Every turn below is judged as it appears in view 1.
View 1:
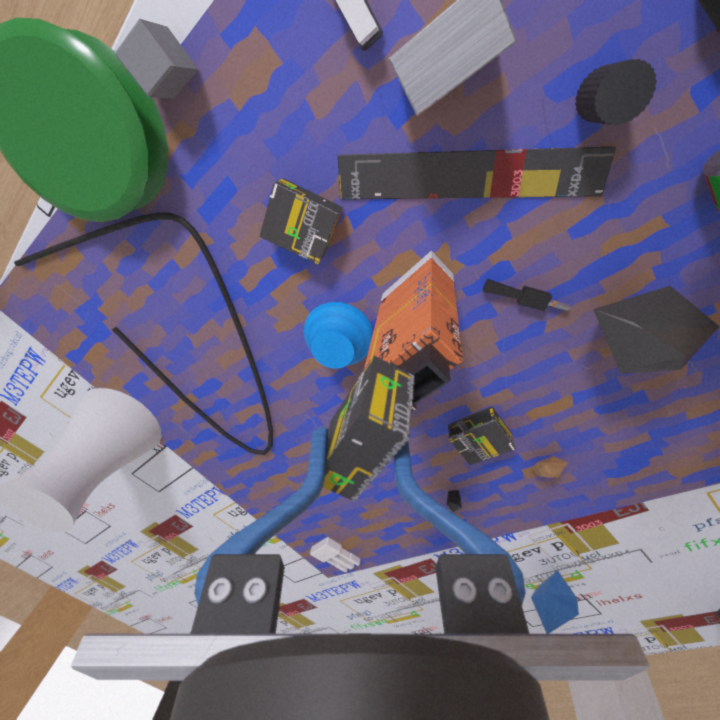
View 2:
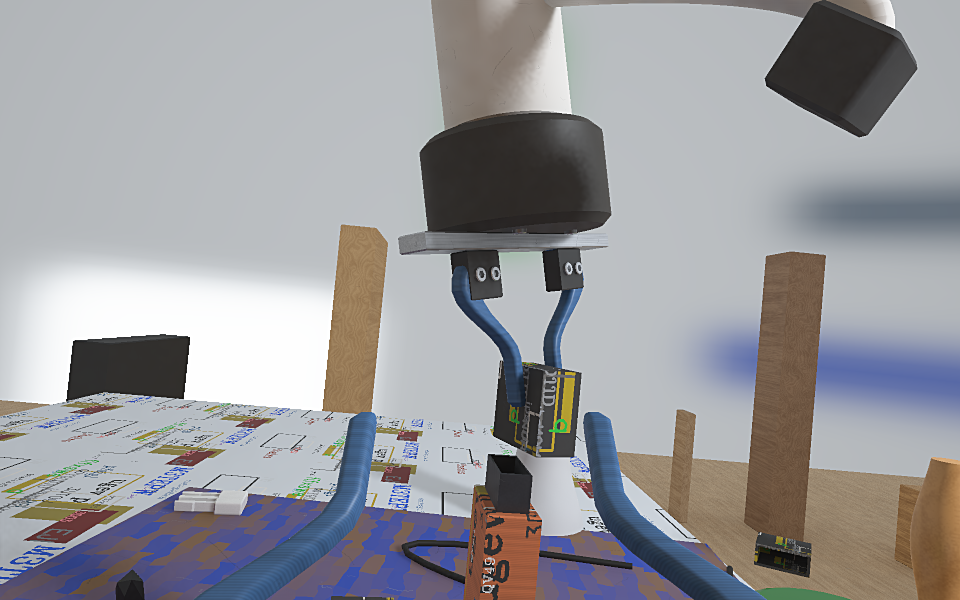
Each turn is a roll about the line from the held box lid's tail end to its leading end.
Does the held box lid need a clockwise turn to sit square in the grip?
No

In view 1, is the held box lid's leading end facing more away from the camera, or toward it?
Away
